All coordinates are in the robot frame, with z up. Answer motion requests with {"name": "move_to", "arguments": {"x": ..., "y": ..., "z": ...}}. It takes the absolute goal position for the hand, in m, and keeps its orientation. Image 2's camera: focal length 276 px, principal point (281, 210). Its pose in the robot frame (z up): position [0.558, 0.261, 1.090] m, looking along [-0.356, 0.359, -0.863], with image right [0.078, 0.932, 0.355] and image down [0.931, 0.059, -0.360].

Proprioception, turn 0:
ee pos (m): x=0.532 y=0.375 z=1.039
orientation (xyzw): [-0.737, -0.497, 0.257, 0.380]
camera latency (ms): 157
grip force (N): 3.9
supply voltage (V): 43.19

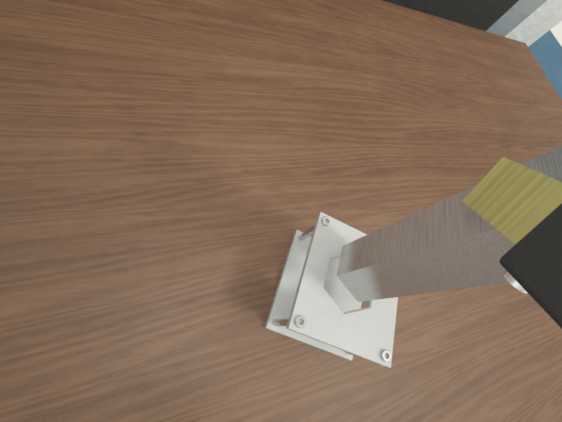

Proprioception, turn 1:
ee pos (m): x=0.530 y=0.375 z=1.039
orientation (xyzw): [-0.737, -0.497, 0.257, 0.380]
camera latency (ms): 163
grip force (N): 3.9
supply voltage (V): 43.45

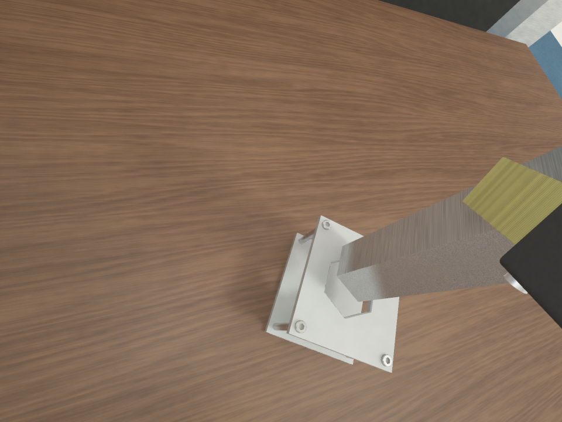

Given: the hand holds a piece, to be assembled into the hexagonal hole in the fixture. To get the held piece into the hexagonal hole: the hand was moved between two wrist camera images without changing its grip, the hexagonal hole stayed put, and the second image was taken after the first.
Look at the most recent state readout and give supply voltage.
43.45 V
